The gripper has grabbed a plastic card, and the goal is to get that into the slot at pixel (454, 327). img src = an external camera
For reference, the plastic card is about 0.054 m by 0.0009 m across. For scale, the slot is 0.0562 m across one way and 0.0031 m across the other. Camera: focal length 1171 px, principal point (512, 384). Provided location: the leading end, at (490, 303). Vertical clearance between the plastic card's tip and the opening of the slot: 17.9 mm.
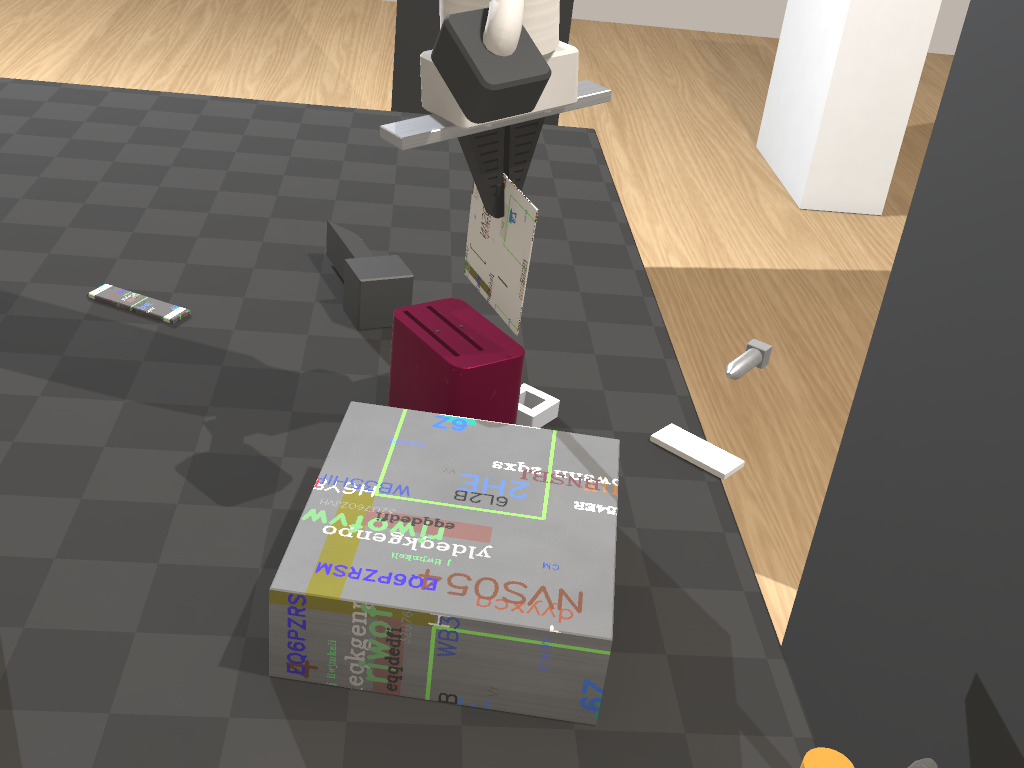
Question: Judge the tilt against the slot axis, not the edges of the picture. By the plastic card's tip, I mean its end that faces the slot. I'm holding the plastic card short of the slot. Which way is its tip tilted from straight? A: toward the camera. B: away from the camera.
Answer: B

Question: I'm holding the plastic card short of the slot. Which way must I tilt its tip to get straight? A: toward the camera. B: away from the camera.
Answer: A

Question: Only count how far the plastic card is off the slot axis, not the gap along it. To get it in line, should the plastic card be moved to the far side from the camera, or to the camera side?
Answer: To the far side from the camera, 2.2 mm.

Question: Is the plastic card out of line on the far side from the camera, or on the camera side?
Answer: On the camera side, 2.2 mm.

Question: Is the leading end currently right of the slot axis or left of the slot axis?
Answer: right

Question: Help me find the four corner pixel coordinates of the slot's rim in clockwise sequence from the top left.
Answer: (425, 306), (430, 305), (484, 350), (479, 351)

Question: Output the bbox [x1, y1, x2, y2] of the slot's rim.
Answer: [425, 305, 484, 351]

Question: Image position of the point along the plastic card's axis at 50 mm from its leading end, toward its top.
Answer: (499, 233)

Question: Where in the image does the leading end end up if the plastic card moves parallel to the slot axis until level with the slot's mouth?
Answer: (486, 332)

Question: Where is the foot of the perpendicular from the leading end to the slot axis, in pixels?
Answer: (457, 298)
